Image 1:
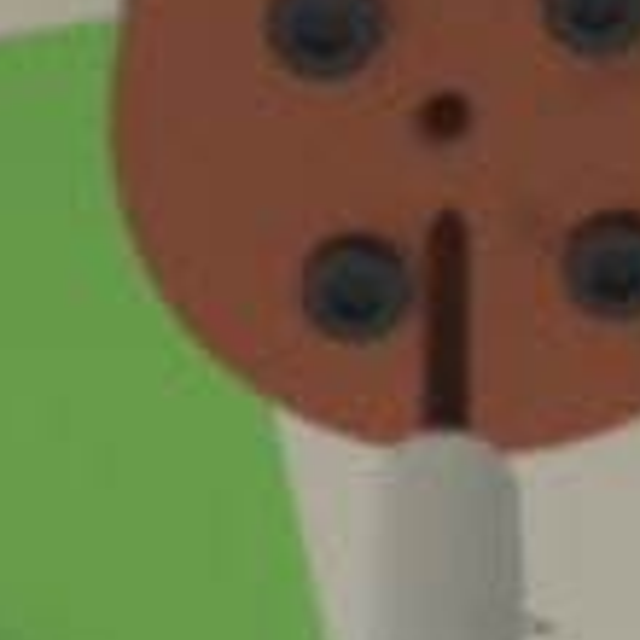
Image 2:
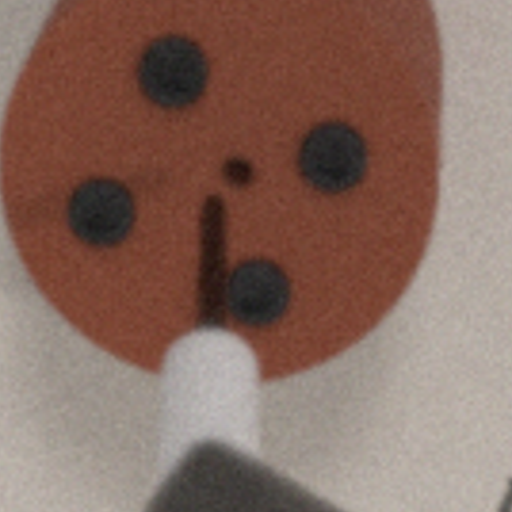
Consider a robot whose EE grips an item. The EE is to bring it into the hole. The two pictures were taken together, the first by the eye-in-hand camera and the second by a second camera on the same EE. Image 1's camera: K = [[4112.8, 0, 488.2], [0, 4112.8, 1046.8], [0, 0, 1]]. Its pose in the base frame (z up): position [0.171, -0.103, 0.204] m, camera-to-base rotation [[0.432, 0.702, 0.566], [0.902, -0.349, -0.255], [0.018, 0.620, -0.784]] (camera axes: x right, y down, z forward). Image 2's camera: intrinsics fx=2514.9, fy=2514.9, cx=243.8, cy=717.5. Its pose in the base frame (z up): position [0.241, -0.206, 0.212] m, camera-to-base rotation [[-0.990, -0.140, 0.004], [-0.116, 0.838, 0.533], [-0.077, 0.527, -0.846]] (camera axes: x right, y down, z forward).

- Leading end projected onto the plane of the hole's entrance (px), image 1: (447, 148)
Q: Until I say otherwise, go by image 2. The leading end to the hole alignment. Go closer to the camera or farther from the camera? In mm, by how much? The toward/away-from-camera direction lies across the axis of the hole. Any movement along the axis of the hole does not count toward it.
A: Farther, 0.5 mm
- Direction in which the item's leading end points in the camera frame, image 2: [0.00, -0.55, 0.83]
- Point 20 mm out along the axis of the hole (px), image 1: (452, 329)
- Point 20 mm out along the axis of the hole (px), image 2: (213, 275)
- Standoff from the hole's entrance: 5.9 mm
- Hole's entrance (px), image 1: (447, 121)
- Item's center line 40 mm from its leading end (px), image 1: (441, 615)
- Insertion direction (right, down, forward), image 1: [-0.02, -0.62, 0.78]
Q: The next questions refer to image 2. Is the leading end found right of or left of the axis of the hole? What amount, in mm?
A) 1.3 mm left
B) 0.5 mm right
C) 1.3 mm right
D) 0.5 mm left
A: A
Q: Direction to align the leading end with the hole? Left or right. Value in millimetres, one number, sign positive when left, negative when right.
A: -1.3
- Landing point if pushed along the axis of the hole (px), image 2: (220, 166)
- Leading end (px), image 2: (214, 193)
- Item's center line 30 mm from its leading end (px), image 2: (210, 370)
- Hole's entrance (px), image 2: (235, 176)
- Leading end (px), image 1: (448, 206)
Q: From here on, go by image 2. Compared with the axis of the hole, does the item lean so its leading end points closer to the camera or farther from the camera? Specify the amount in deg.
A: Closer, 1 deg
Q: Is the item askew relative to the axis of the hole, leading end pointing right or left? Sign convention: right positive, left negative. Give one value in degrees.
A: -5
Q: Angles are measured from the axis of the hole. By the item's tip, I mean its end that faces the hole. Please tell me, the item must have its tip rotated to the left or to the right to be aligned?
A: To the right.
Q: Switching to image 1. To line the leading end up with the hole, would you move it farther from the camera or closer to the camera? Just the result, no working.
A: Closer
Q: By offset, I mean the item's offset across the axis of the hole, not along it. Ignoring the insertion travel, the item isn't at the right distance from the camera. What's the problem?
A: It's too far from the camera.
